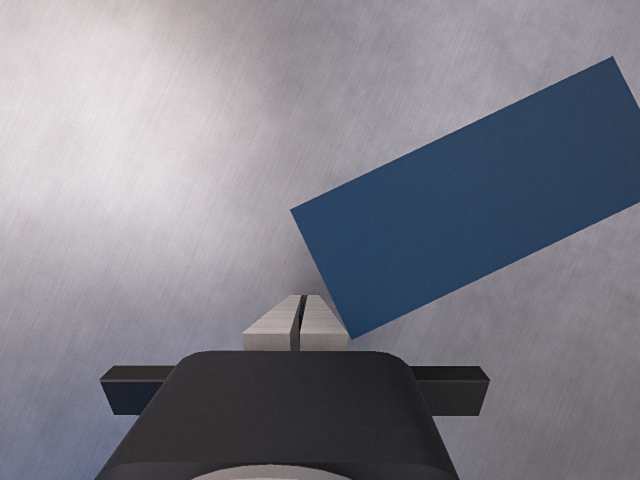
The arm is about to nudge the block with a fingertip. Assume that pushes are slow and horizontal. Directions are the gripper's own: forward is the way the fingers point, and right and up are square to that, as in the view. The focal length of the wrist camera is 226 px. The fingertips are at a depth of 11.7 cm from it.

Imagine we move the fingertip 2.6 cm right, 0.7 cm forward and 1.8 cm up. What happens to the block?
It slides along with almost no turn.
